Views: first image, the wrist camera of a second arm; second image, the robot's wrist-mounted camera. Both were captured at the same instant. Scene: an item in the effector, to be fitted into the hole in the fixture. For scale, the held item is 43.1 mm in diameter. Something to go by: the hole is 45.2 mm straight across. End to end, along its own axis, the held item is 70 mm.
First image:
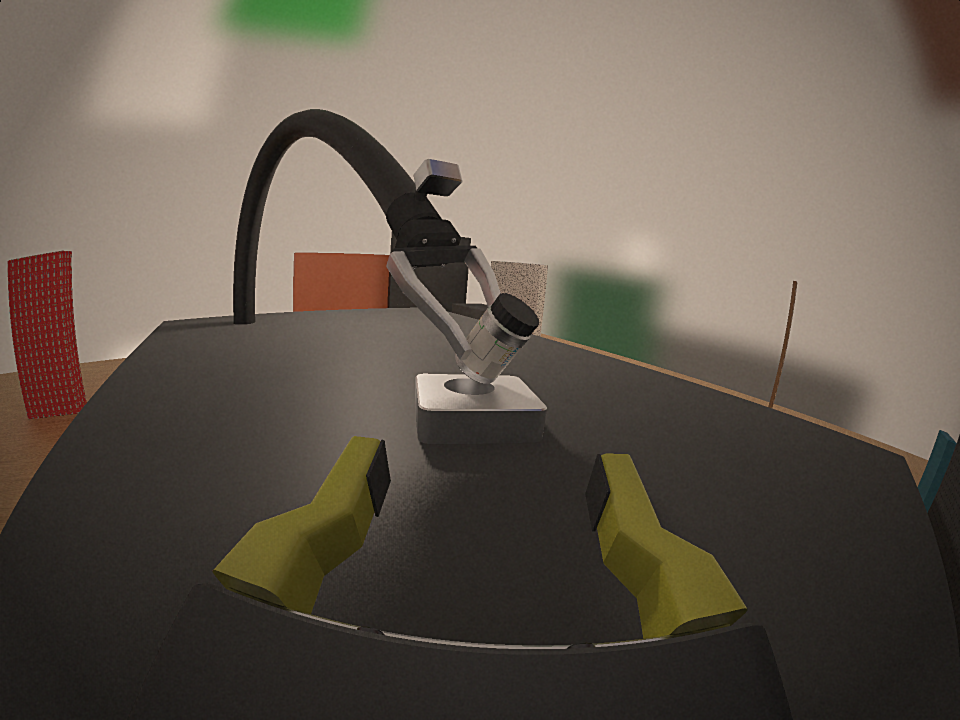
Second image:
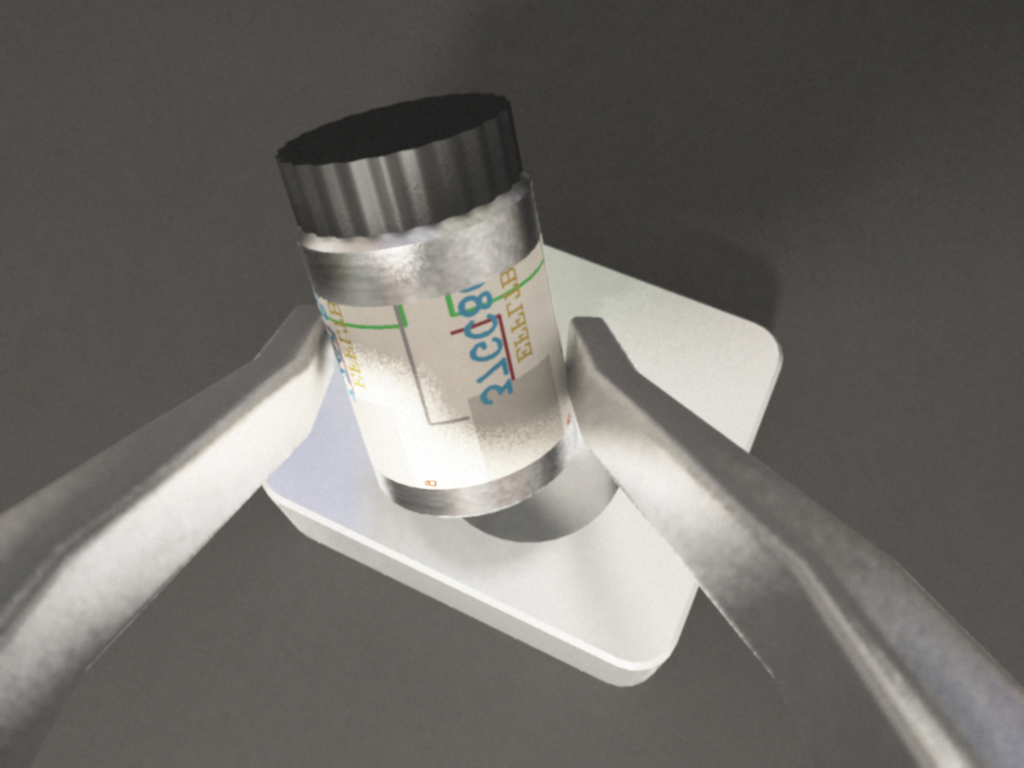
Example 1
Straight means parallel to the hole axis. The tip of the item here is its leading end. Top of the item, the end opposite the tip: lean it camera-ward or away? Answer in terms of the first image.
Away
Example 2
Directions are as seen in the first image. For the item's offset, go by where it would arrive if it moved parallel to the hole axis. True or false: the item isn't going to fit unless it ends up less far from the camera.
True
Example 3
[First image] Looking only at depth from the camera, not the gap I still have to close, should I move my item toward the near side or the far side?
Toward the near side.
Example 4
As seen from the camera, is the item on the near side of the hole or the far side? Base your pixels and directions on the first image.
far
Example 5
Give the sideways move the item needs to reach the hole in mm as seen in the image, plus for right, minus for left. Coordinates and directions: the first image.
-3.7 mm
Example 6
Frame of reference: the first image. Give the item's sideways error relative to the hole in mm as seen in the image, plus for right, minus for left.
+3.7 mm
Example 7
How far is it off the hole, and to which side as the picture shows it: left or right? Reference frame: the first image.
3.7 mm to the right
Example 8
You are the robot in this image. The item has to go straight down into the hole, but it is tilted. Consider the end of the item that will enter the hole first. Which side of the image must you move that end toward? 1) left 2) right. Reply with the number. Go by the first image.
2
